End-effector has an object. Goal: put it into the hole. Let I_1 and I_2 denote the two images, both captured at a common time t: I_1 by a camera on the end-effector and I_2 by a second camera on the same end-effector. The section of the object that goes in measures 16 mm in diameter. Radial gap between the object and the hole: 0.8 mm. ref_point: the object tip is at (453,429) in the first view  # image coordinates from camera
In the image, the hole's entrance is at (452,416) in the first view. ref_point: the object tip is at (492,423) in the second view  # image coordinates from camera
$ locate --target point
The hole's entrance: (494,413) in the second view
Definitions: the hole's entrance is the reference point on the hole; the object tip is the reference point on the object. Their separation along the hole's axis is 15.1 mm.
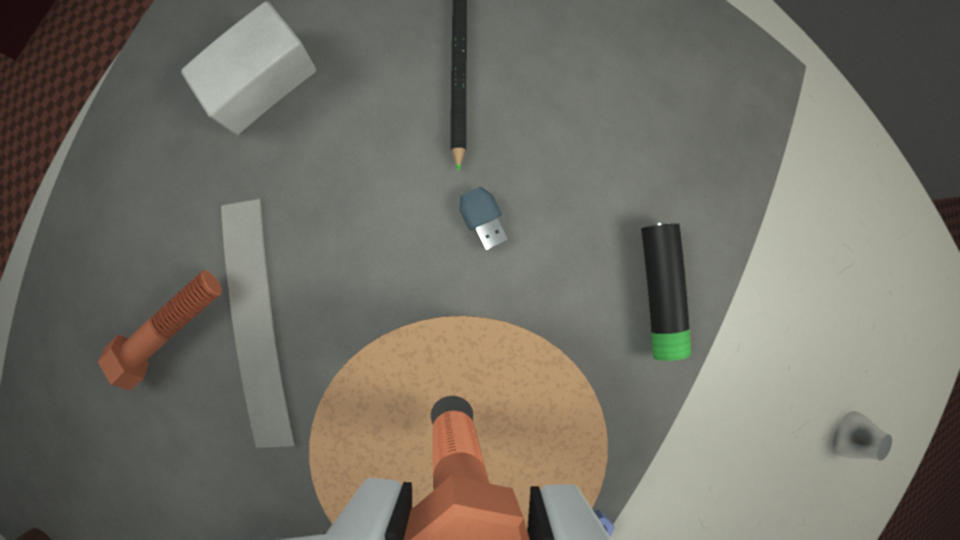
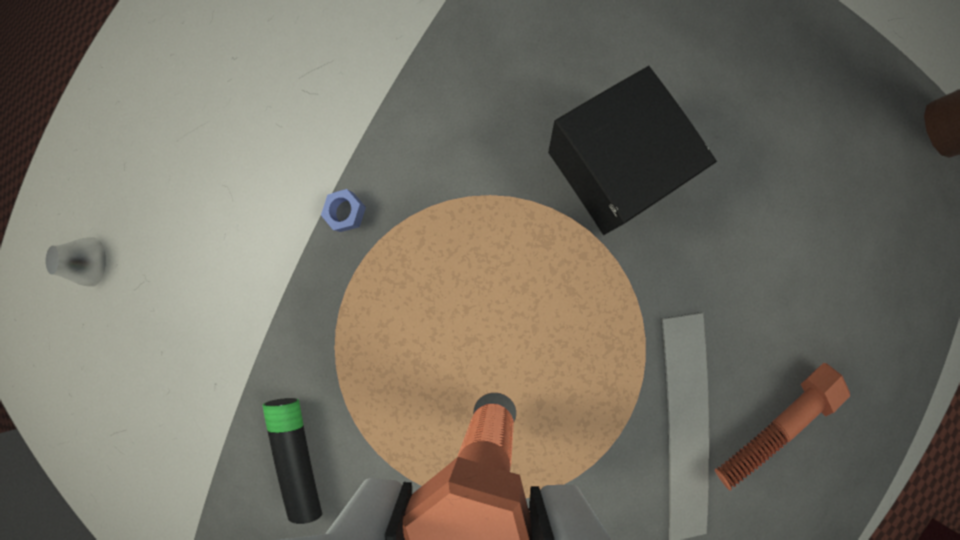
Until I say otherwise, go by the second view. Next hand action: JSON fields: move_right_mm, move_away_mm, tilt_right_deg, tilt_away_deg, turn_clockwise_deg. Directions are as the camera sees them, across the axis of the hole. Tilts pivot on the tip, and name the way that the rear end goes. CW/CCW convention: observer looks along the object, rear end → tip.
{"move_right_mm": 0.1, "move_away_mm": 0.5, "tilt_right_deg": 0, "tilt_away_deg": 0, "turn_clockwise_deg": 0}
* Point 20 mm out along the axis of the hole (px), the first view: (454,432)
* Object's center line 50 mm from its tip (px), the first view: (461,489)
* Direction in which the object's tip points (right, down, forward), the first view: [-0.10, 0.00, 1.00]
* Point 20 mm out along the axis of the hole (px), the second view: (491,428)
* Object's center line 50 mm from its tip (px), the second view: (480,477)
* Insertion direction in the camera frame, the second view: [0.09, 0.02, 1.00]
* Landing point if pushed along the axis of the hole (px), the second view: (494,412)
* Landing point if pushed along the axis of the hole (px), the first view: (452,417)
